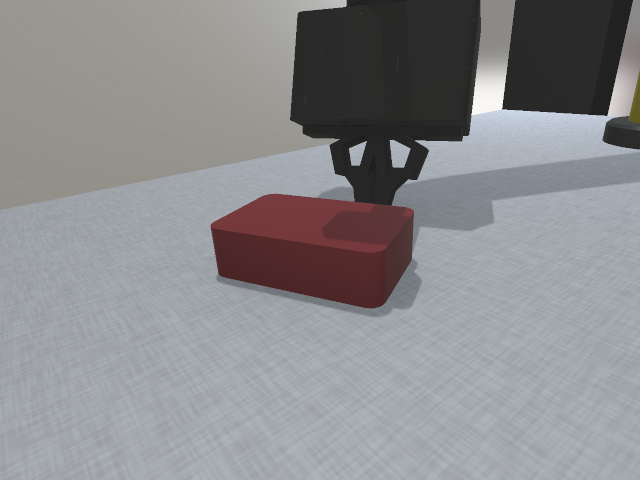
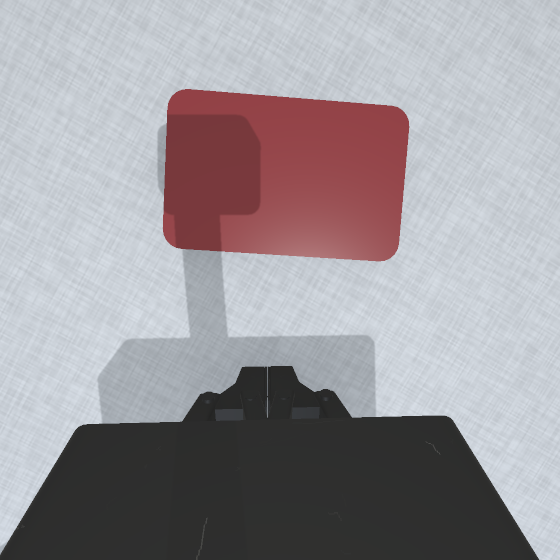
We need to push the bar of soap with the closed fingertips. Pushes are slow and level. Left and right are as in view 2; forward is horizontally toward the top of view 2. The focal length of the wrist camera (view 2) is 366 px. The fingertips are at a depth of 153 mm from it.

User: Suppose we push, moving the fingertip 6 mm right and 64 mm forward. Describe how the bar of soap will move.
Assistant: It slides along with almost no turn.

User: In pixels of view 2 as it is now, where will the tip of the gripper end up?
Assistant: (282, 223)
